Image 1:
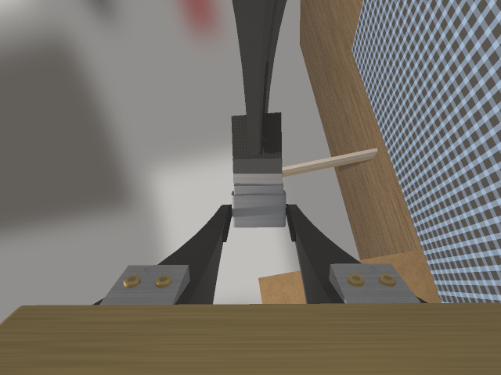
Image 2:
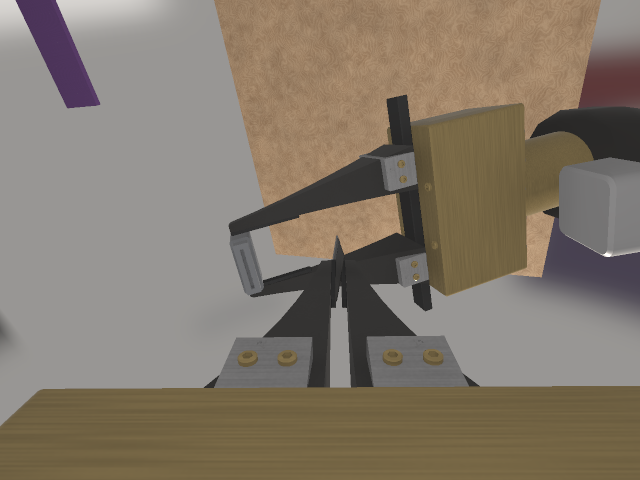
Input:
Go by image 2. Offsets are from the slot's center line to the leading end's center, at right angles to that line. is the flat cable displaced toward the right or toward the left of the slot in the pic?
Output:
toward the right

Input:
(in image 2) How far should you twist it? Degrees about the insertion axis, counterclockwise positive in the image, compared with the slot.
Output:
+20

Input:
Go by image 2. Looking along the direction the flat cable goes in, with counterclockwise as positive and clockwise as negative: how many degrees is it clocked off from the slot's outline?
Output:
-20°

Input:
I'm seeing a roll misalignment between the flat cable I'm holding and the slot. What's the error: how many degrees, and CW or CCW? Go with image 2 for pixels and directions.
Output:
20° CW

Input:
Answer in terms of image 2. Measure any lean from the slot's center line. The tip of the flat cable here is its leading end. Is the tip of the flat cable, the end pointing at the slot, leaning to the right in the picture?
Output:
Yes

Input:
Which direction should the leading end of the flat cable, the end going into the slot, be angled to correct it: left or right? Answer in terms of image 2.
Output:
left

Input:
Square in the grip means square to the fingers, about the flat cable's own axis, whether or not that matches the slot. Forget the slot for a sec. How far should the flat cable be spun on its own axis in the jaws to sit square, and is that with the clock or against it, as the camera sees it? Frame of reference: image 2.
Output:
10 degrees against the clock
